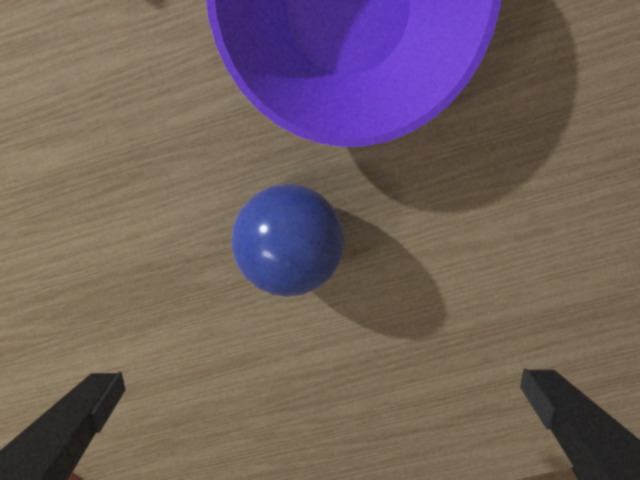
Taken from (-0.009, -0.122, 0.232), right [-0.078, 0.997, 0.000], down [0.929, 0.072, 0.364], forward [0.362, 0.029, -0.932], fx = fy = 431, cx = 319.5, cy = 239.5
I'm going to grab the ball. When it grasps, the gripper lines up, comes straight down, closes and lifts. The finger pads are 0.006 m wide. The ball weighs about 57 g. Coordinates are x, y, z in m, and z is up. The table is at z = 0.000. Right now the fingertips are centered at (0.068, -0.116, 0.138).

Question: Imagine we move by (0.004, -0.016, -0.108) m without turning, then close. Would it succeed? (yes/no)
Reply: yes

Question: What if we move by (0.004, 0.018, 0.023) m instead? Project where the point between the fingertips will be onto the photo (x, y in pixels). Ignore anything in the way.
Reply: (400, 467)

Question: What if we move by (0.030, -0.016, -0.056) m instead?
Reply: (276, 345)

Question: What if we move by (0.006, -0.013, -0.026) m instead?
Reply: (281, 338)

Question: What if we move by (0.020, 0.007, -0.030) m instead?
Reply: (336, 370)

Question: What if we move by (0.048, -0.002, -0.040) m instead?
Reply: (308, 411)

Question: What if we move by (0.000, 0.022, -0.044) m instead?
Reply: (381, 303)

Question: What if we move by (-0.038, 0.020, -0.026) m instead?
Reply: (400, 220)

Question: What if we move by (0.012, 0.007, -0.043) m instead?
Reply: (338, 329)
